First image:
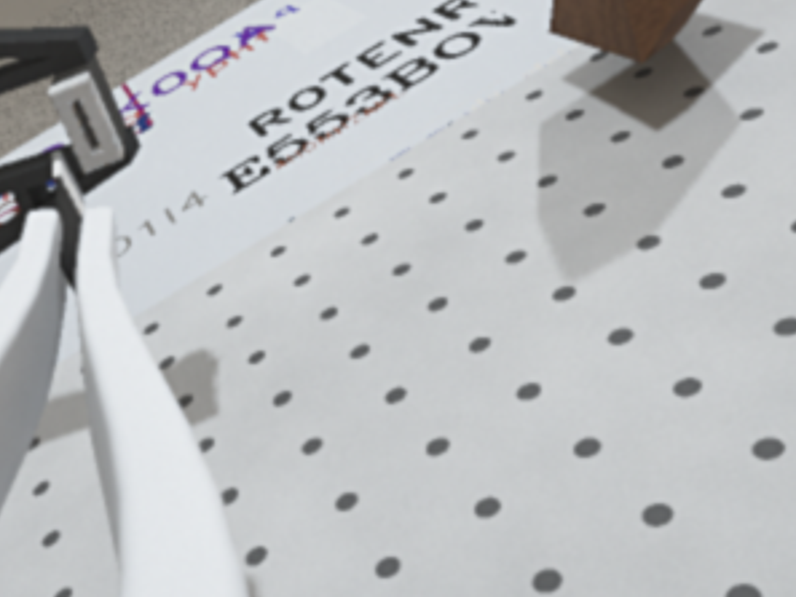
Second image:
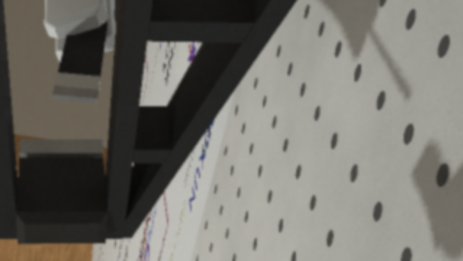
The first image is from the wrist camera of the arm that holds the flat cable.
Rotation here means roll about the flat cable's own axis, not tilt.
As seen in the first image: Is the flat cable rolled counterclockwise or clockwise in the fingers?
counterclockwise
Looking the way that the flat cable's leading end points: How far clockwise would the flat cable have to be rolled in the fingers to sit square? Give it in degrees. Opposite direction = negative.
21
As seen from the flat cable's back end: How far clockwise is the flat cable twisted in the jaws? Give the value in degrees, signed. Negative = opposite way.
-21
